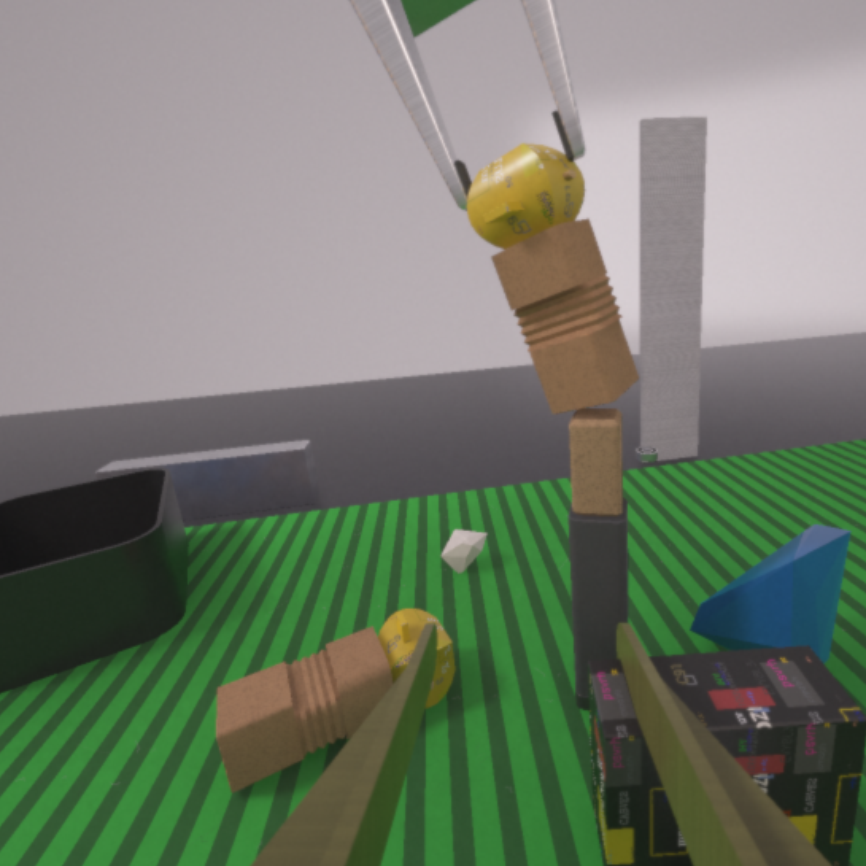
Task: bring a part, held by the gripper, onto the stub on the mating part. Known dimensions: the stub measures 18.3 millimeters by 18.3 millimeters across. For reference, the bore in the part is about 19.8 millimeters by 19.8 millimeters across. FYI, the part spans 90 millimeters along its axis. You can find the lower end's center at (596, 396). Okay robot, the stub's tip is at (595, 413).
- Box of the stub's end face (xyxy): [574, 408, 616, 419]
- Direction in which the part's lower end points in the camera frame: [0.36, 0.92, 0.17]
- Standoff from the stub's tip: 5 mm
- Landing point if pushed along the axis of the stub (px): (596, 409)
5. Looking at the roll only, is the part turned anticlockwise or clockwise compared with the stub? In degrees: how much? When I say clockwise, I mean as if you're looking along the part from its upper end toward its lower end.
20 degrees clockwise
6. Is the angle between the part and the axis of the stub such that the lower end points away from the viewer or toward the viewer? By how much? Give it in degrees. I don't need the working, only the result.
1 degree toward
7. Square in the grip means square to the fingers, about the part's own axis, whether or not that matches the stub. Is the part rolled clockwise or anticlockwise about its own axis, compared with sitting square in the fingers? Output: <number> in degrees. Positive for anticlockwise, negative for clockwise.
-20
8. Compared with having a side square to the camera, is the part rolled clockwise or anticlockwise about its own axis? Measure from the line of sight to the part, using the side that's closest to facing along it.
Clockwise
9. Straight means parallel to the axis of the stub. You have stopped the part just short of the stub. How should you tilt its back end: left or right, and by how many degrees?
Right, 17°
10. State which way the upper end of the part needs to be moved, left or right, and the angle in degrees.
Right, 17 degrees
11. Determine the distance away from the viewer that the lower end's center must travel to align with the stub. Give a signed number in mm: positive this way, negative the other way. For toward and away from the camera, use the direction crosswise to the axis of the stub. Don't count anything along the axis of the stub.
-6
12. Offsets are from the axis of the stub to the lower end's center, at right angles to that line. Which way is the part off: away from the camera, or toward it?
away
